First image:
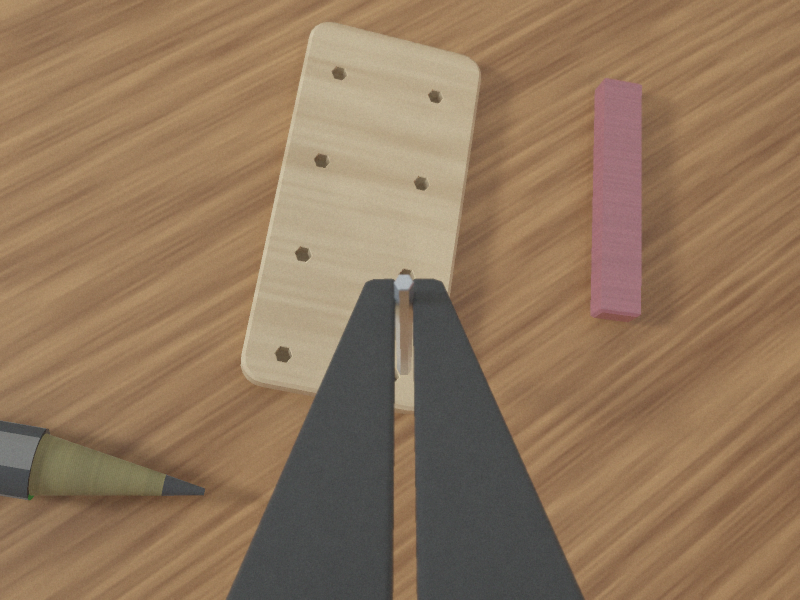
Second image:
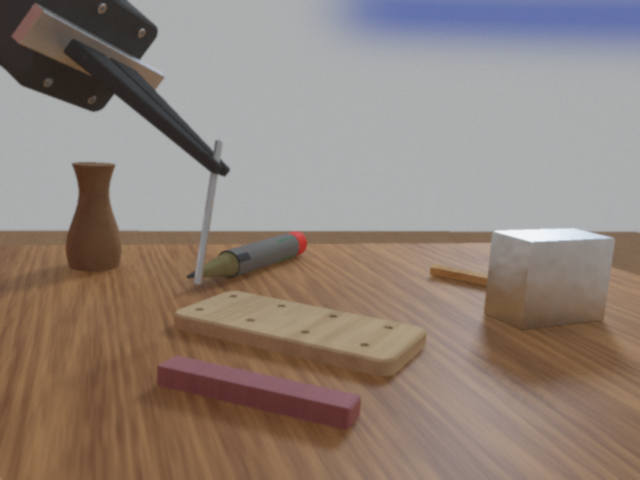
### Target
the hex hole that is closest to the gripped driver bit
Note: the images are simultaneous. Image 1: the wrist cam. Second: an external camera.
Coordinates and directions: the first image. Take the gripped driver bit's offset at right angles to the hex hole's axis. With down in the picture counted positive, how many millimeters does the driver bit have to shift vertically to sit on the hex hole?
-1 mm
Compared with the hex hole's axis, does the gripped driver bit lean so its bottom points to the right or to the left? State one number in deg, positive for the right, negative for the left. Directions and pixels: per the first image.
12
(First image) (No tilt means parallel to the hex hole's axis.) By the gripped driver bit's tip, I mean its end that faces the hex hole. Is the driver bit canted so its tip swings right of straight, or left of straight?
Right
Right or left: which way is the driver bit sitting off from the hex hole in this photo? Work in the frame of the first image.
right
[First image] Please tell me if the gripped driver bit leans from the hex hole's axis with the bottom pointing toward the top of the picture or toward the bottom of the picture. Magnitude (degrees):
Down, 2°
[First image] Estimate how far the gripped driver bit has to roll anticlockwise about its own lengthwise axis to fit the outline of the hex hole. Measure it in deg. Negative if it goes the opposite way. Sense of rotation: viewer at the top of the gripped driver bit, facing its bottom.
-9
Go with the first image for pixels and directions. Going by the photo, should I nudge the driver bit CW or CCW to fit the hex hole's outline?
Nudge it 9° CW.
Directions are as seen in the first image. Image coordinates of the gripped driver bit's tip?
(404, 369)
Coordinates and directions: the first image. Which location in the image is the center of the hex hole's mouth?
(391, 375)
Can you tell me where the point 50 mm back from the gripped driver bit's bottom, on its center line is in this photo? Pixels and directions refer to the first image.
(404, 309)
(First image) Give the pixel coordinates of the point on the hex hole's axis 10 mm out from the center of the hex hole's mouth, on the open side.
(398, 367)
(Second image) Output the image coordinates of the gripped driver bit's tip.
(197, 284)
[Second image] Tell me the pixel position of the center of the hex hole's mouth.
(199, 309)
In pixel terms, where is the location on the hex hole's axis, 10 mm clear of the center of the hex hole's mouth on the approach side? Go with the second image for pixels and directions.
(199, 288)
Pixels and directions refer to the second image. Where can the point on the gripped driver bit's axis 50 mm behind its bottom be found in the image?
(213, 175)
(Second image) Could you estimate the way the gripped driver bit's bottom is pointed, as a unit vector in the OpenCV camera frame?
[-0.15, 0.99, 0.00]
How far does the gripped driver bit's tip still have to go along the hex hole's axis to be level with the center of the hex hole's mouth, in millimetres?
12 mm
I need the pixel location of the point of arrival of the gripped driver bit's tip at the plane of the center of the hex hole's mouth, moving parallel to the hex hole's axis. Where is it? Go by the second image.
(196, 309)
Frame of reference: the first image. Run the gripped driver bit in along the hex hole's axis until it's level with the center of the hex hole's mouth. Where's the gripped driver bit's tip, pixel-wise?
(394, 378)
